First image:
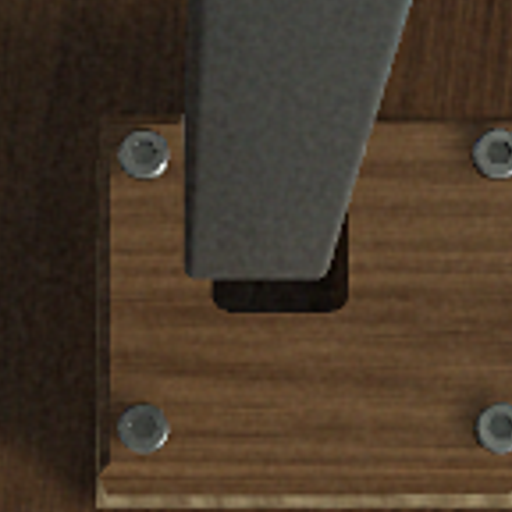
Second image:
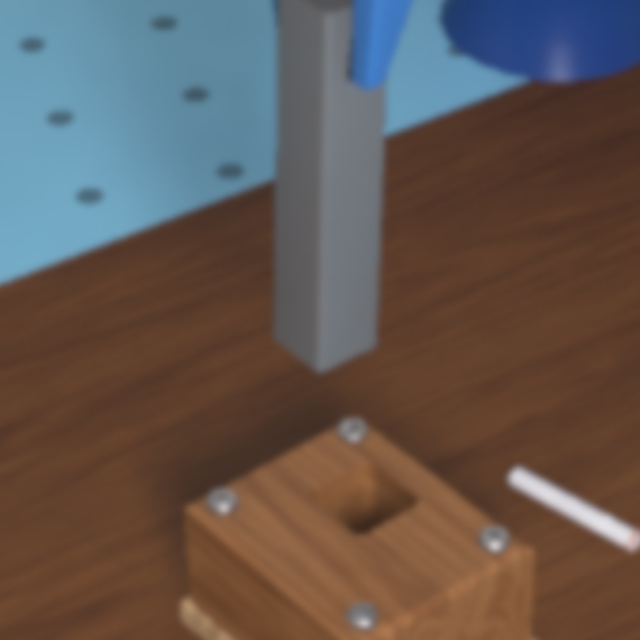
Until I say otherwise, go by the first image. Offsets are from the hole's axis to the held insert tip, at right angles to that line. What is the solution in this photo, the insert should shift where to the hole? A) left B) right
B

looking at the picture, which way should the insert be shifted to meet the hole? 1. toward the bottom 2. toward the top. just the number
2

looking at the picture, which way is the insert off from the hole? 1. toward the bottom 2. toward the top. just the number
1

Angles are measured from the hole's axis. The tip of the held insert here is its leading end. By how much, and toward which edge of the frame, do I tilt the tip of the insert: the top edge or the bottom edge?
3° toward the top edge

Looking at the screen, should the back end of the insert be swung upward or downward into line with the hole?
downward
